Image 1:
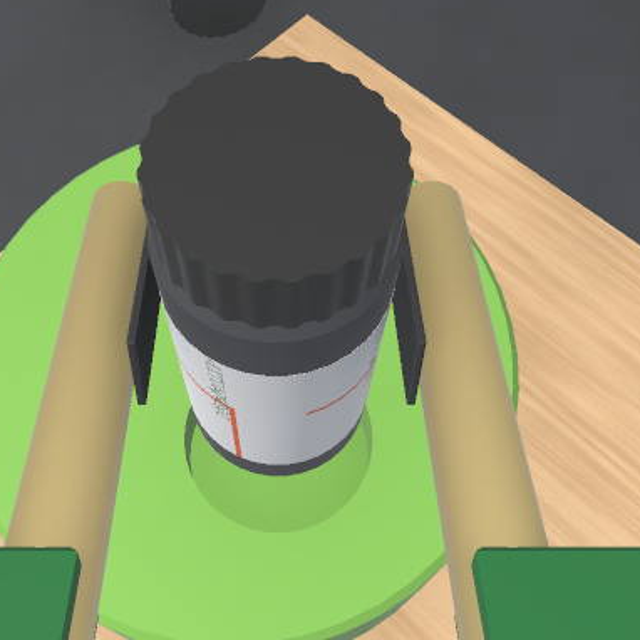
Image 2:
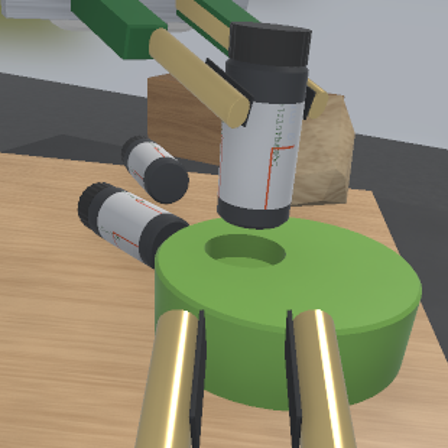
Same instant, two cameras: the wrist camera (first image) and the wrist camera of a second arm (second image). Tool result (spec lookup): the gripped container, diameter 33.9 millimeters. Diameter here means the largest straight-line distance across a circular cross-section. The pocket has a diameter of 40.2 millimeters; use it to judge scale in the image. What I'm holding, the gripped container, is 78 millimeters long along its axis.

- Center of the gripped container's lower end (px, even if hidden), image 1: (278, 392)
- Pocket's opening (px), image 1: (278, 434)
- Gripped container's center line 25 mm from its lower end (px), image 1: (277, 341)
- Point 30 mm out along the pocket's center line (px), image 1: (276, 385)
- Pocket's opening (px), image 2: (245, 249)
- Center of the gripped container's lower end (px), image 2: (252, 217)
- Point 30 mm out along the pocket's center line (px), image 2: (250, 189)
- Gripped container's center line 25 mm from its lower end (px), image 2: (257, 163)
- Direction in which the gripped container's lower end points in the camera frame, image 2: [-0.09, 0.83, 0.55]
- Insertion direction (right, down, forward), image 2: [-0.09, 0.83, 0.55]
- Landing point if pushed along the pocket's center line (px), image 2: (249, 252)
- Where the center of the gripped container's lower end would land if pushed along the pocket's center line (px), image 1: (279, 420)
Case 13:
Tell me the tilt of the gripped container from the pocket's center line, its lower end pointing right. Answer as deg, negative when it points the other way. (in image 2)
0
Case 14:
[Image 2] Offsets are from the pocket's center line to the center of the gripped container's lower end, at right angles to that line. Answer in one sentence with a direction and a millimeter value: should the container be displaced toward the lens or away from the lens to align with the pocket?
It should be displaced 2.4 mm away from the lens.
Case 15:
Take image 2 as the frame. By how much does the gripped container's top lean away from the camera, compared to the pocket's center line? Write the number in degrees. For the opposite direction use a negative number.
0
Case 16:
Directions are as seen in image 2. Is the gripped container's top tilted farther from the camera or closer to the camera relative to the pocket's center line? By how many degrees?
0 degrees
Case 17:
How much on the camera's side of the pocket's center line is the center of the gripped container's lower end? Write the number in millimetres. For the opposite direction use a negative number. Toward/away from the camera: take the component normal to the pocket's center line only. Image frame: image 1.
-3.1
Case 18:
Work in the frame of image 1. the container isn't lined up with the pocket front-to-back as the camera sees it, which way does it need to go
forward, toward the camera
